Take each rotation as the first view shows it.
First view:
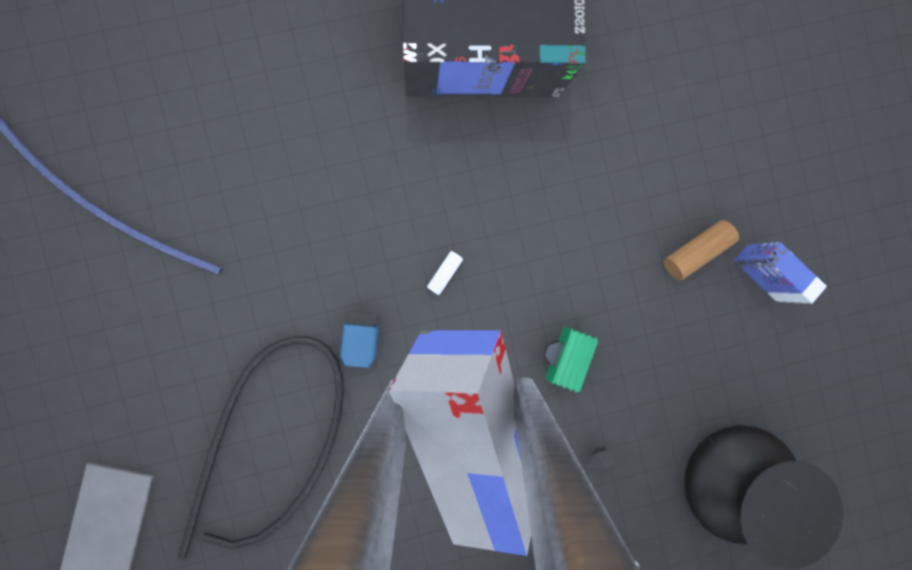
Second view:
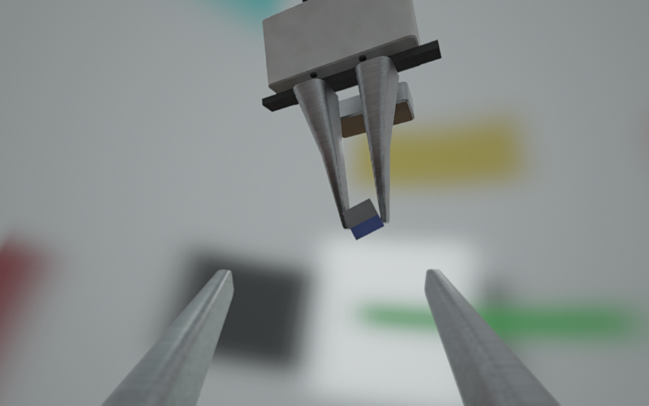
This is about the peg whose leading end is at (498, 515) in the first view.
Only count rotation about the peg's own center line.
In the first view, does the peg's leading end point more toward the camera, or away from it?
away

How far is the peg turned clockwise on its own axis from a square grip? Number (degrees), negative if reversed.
17.3
